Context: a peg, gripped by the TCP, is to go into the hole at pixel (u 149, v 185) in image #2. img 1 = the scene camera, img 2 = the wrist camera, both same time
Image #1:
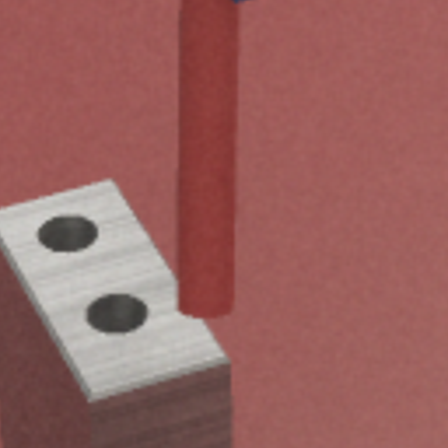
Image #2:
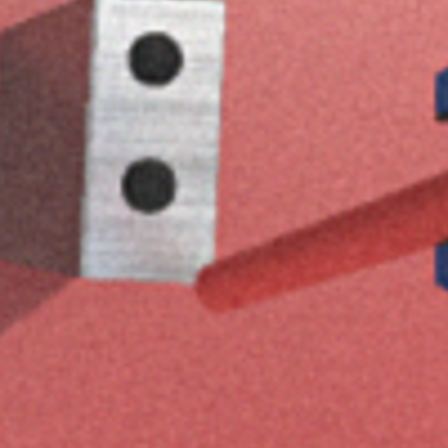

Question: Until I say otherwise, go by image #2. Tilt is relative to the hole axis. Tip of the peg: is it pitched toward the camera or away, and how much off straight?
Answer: Toward, 7.7°

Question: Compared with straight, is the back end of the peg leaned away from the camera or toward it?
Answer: Away from the camera

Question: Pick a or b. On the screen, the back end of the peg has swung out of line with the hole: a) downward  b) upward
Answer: b

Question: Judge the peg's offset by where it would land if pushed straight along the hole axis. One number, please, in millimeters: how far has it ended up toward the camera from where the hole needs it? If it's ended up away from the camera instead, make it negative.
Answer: -7.8 mm

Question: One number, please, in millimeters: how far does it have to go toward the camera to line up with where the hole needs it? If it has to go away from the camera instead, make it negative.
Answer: +7.8 mm
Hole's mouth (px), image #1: (116, 313)
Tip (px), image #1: (204, 308)
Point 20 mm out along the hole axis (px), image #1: (111, 194)
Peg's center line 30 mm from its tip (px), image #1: (208, 80)
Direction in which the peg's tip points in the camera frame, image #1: [0.02, 0.90, 0.45]
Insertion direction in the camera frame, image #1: [0.07, 0.71, 0.70]
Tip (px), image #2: (218, 287)
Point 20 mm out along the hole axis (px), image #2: (204, 186)
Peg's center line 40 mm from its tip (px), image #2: (415, 218)
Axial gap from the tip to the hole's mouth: 9.4 mm
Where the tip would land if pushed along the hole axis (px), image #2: (191, 282)
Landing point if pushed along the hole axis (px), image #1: (205, 363)
